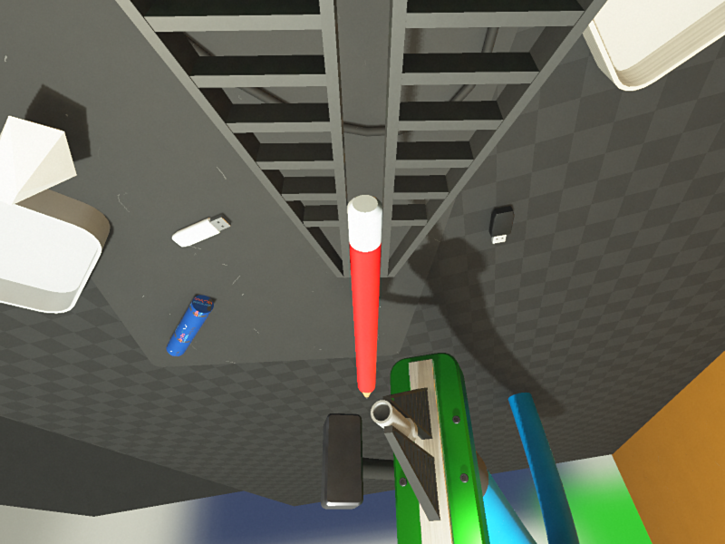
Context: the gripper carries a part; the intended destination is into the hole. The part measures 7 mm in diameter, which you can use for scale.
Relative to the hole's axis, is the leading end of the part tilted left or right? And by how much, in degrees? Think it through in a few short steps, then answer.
Leading end at (366, 398)
50 mm back along its center line: (366, 348)
If it were straight, that would be at (313, 352)
The difference has a component of 49.7 px right
At about 2.75 px/mm, that's 49.7 / 2.75 = 18.1 mm
Its rear end leans asin(18.1 / 50) = 21° that way, so its leading end points left
Answer: 21° left
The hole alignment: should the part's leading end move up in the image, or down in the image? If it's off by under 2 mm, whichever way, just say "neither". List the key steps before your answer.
Leading end at (366, 398), hole at (381, 411)
Gap along the axis ≈ 20.4 mm
Pushed straight in, it lands at (382, 411)
Its miss has a component of 0.4 px up in the image
Scale that way ≈ 2.15 px/mm
Offset = 0.4 / 2.15 = 0.2 mm
Answer: neither
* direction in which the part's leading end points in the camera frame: [0.01, 0.59, 0.81]
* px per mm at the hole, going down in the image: 2.2
